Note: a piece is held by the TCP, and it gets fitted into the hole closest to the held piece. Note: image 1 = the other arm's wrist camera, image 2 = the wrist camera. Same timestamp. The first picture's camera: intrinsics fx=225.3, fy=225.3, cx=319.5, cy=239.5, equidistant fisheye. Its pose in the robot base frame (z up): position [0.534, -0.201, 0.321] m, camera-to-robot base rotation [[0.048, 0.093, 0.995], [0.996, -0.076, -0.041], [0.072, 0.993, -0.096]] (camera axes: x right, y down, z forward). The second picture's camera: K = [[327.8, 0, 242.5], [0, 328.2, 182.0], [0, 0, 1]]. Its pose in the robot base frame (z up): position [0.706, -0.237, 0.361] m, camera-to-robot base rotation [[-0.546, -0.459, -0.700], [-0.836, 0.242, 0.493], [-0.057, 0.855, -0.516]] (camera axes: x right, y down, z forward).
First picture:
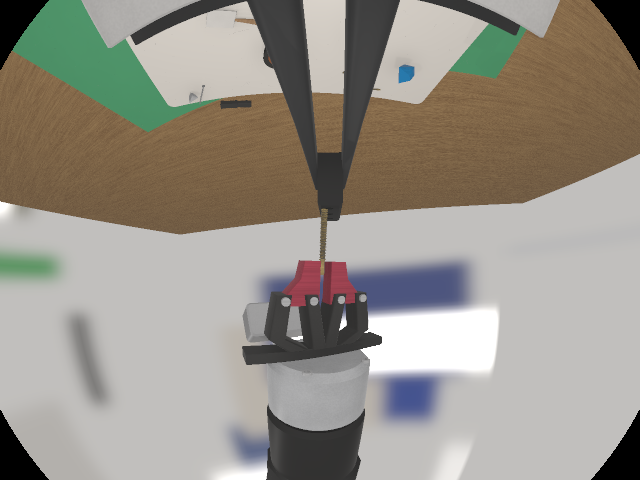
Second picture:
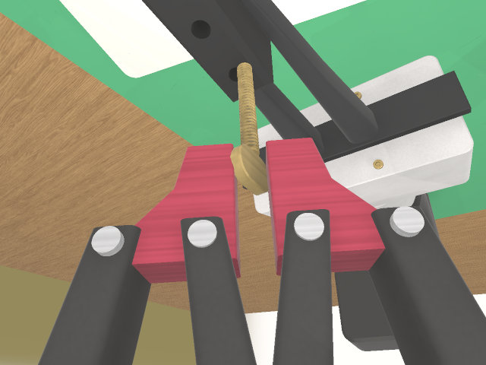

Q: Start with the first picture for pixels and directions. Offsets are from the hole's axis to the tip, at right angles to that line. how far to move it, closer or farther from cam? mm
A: closer, 1 mm

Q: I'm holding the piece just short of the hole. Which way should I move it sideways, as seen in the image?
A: Right.

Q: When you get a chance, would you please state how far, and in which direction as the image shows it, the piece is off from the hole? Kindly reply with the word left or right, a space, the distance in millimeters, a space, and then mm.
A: left 3 mm

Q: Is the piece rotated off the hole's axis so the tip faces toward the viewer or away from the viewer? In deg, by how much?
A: 0°

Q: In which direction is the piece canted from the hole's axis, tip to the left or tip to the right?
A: Right

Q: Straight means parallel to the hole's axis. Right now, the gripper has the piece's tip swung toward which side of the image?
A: Right

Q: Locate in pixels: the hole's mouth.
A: (329, 208)

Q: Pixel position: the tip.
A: (324, 209)

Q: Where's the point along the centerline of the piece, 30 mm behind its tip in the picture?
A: (322, 262)

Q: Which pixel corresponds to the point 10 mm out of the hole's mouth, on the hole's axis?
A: (329, 225)

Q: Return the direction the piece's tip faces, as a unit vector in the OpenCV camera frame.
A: [0.04, -0.99, 0.10]

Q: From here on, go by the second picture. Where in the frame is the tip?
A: (244, 68)

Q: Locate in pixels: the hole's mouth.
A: (237, 74)

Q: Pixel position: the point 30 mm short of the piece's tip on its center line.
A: (250, 159)

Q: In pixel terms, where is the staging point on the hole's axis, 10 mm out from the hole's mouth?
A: (236, 100)

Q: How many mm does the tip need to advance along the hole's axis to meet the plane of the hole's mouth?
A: 0 mm

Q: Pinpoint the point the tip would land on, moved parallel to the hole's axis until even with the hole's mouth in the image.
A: (244, 67)

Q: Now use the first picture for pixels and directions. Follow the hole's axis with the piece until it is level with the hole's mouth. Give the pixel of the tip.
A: (324, 208)
